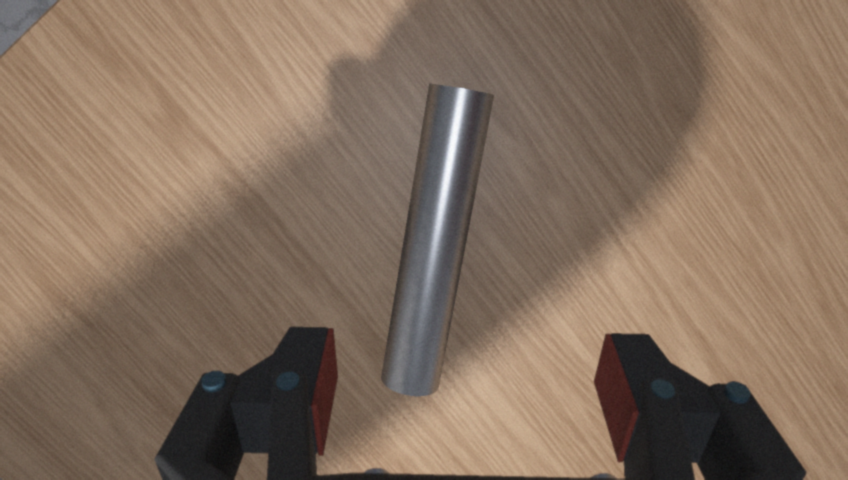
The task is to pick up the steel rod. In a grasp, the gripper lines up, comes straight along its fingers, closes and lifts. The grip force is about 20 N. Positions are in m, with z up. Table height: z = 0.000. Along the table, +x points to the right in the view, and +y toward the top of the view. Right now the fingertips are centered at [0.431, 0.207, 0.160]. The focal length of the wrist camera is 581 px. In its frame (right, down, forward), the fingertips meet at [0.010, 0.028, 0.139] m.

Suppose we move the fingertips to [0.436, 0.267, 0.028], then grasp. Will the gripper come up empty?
Yes.

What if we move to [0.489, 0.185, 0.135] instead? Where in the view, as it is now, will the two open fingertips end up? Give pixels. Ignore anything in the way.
[549, 385] and [767, 390]

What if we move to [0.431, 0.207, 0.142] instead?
[346, 324] and [580, 329]

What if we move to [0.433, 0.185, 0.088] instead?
[373, 325] and [544, 328]
